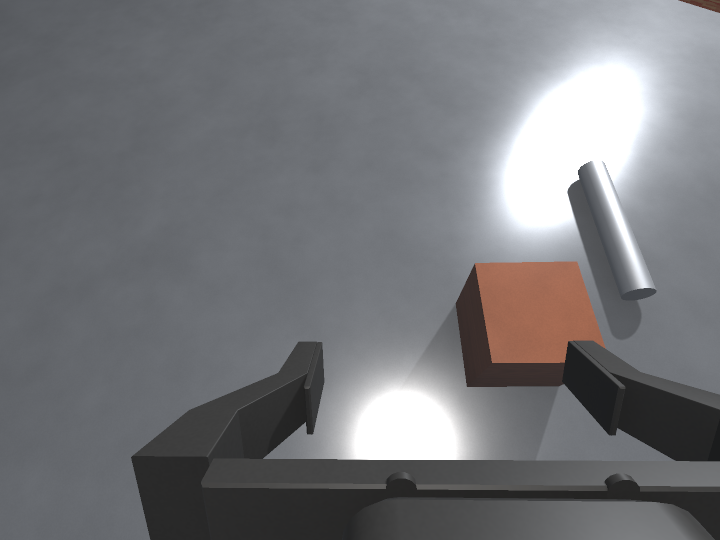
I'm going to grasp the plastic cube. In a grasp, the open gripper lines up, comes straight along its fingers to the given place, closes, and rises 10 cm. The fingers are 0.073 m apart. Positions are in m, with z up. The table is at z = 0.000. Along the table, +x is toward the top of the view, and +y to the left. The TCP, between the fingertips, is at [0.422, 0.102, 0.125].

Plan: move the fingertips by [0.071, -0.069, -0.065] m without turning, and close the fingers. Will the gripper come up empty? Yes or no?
No

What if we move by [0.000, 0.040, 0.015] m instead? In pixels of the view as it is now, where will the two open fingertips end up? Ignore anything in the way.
[172, 348] and [439, 347]

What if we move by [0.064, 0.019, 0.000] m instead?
[282, 200] and [469, 197]
